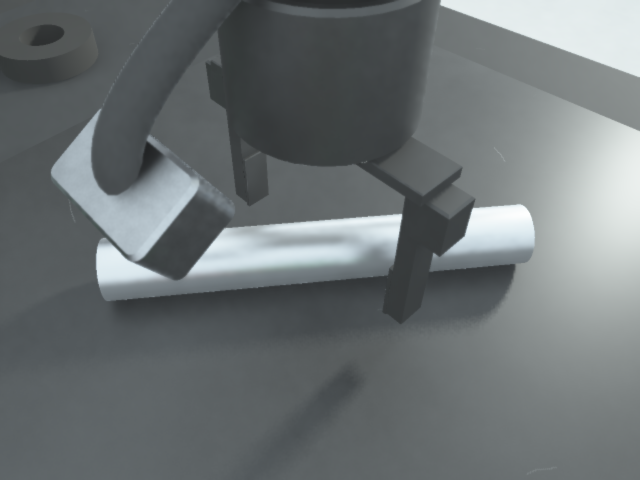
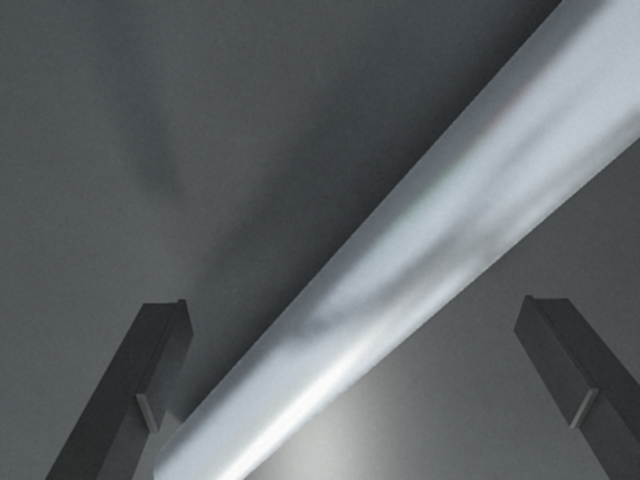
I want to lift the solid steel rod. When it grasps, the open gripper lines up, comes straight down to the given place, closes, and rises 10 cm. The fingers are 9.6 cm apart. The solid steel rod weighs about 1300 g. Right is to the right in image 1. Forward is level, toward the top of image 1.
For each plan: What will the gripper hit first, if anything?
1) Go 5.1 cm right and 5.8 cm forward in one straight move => The solid steel rod
